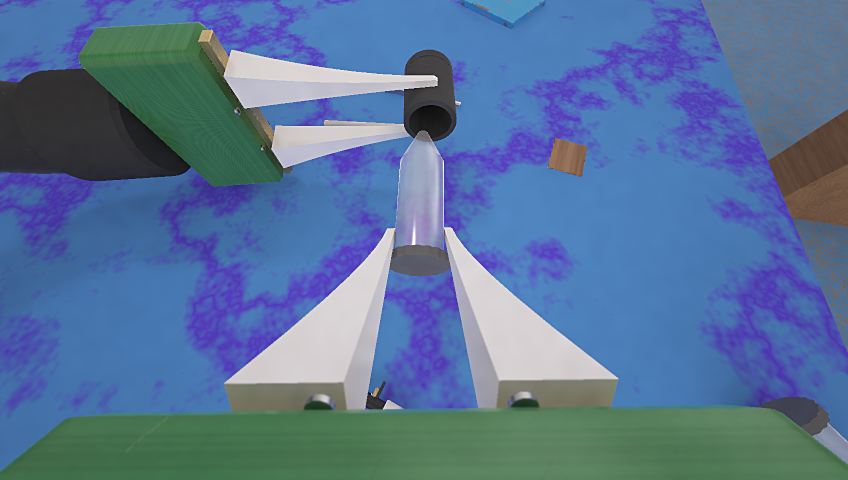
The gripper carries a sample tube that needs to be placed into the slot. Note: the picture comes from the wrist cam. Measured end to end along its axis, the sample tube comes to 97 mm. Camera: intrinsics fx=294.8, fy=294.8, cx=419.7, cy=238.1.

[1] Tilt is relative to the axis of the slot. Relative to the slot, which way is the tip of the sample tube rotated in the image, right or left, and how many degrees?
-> Right, 2 degrees
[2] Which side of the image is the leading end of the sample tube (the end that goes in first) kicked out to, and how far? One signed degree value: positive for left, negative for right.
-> -2°
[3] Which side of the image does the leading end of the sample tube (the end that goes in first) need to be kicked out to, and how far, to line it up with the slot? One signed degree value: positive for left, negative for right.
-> 2°
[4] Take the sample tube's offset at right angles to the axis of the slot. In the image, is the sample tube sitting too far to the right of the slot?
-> No
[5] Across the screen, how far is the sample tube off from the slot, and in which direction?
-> 5.1 mm to the left
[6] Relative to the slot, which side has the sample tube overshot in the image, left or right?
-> Left
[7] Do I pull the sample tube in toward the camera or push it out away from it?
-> Pull it in toward the camera, 2.0 mm.
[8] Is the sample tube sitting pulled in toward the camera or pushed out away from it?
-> Pushed out away from the camera, 2.0 mm.
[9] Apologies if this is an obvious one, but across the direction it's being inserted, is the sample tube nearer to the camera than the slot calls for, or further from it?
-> further
